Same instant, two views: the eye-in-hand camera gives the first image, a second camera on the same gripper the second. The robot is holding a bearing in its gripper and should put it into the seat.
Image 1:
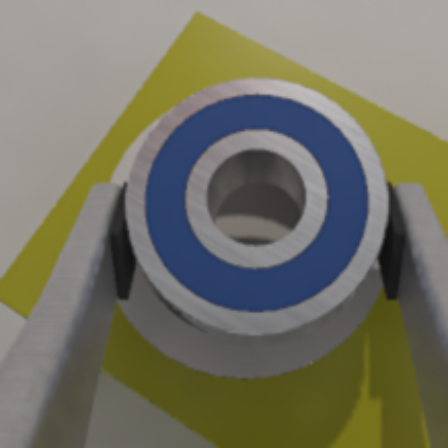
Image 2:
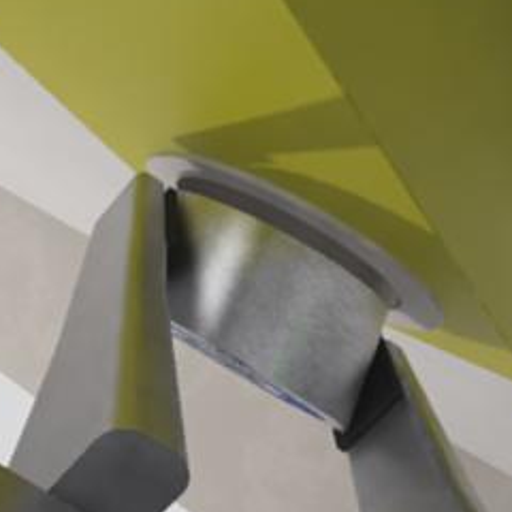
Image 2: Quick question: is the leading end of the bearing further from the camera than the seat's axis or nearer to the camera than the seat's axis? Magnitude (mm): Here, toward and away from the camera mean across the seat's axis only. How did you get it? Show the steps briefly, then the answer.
Image 2: leading end at (267, 254), seat at (281, 244)
Image 1: leading end at (258, 223), seat at (246, 220)
Let g be the gap along the axis, d the offset away from image 2's camera, and s the offset to the right in image 2
s ≈ -1.6 mm
In image 2 it looks 2.9 mm out along the axis: 0.98 g + 0.21 d = 2.9
In image 1 it looks -0.8 mm out along the axis: 0.24 g + 0.89 d - 0.38 s = -0.8
Solving: g = 3.5 mm, d = -2.5 mm
Answer: 2.5 mm nearer
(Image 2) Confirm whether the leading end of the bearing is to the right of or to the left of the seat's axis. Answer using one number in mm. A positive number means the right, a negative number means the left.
-1.6
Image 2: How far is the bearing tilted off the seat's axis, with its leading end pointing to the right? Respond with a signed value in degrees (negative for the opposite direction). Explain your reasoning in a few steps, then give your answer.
Leading end at (267, 254)
20 mm back along its center line: (220, 358)
If it were straight, that would be at (218, 357)
The difference has a component of 2.7 px to the right
At about 5.91 px/mm, that's 2.7 / 5.91 = 0.5 mm
Its rear end leans asin(0.5 / 20) = 1° that way, so its leading end points to the left
Answer: -1
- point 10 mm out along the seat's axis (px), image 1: (245, 208)
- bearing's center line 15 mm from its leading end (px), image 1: (257, 203)
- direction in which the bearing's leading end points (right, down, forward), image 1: [0.03, 0.41, 0.91]
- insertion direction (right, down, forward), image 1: [0.00, 0.41, 0.91]
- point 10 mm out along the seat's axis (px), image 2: (258, 292)
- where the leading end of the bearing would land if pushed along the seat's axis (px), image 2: (275, 237)
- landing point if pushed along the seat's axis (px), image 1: (258, 227)
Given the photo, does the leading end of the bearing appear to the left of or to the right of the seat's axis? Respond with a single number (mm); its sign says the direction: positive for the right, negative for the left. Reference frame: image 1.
2.6
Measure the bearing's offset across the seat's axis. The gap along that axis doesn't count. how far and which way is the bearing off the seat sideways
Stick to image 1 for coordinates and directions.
2.6 mm right
